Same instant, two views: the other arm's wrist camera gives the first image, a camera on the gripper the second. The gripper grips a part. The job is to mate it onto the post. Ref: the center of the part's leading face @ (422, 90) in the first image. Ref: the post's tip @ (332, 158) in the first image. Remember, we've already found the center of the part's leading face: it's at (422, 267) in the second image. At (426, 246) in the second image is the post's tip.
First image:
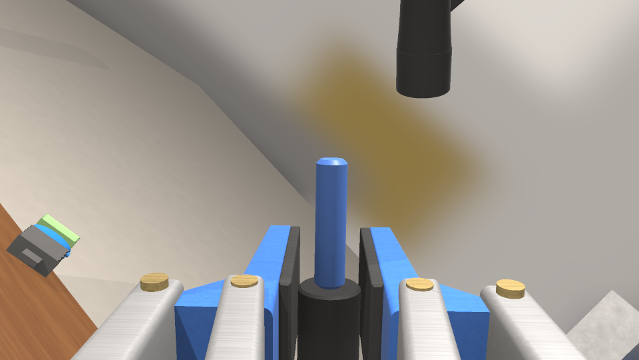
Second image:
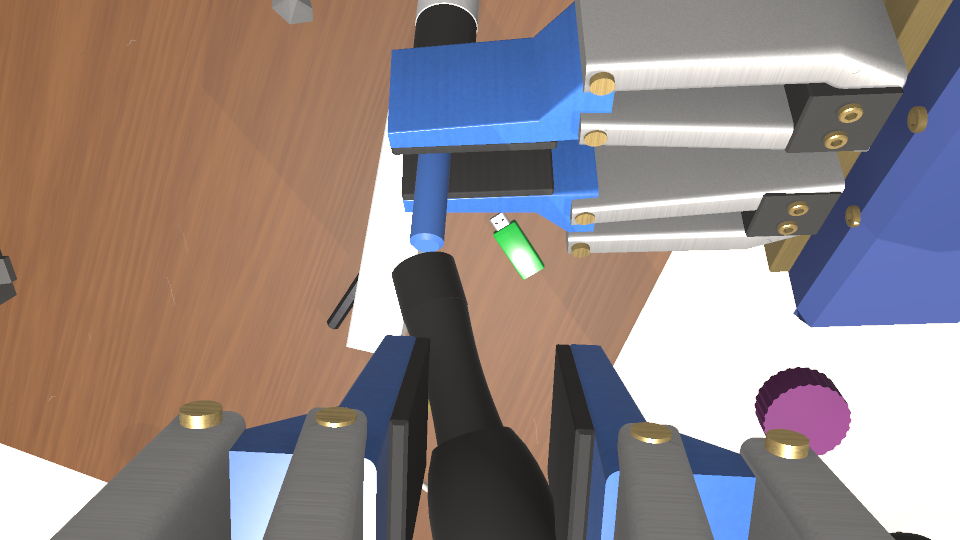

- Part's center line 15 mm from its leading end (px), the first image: (424, 17)
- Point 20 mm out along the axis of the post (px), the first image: (333, 66)
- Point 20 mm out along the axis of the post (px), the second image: (418, 336)
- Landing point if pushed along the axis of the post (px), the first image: (419, 161)
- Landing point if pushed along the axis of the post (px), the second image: (429, 193)

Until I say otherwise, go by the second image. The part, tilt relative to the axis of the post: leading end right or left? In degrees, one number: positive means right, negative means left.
-19
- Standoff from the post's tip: 15.4 mm

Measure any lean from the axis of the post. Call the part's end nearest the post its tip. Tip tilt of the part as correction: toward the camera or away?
As correction, the tip should be tilted 2° away from the camera.

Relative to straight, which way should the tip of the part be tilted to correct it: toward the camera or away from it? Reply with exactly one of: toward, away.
away

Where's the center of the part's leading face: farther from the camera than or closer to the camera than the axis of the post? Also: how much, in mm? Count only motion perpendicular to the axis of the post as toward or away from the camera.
Closer, 19.1 mm

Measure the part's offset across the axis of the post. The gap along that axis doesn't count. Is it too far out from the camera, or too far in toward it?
Too far in toward the camera, 19.1 mm.
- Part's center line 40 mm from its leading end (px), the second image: (486, 493)

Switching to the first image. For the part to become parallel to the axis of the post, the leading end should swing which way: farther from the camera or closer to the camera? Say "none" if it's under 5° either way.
Closer

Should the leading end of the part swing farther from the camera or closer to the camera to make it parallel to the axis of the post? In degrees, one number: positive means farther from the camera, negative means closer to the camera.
-19

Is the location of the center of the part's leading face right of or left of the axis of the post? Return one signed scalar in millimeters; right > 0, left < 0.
19.1

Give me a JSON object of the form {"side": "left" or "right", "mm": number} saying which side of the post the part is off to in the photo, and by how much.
{"side": "right", "mm": 19.1}

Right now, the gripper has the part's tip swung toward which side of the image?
Right
